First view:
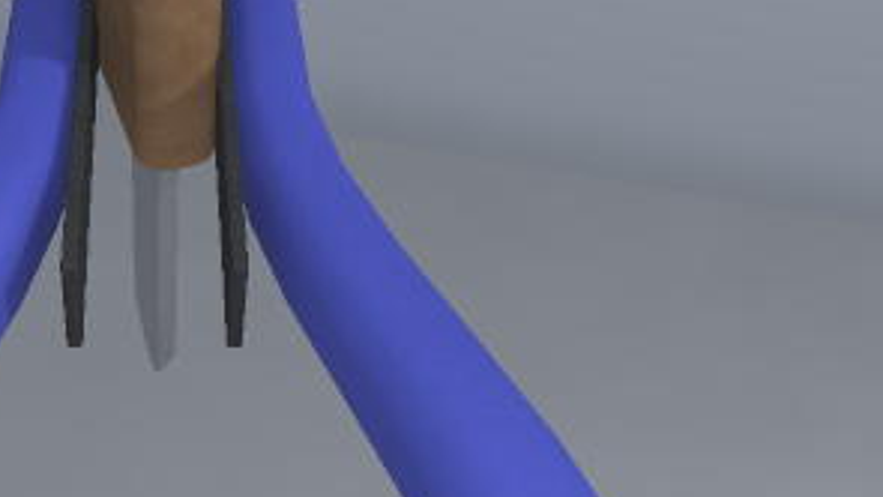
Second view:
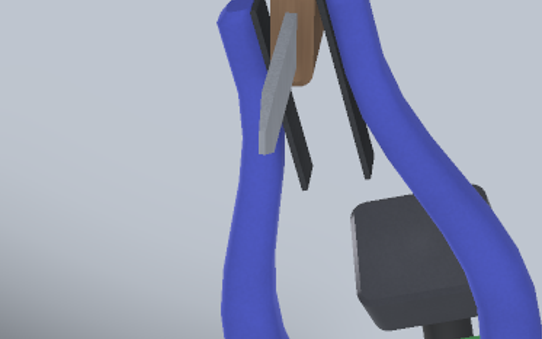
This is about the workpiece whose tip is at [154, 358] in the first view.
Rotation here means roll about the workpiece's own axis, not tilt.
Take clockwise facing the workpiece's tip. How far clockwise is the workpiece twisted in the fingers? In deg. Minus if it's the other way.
15
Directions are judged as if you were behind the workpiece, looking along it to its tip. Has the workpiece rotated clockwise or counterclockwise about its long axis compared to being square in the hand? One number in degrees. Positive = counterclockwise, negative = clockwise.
15
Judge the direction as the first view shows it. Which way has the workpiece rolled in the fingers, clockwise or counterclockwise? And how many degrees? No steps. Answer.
15 degrees counterclockwise
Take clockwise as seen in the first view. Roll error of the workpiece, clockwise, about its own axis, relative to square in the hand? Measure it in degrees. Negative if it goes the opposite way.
-15
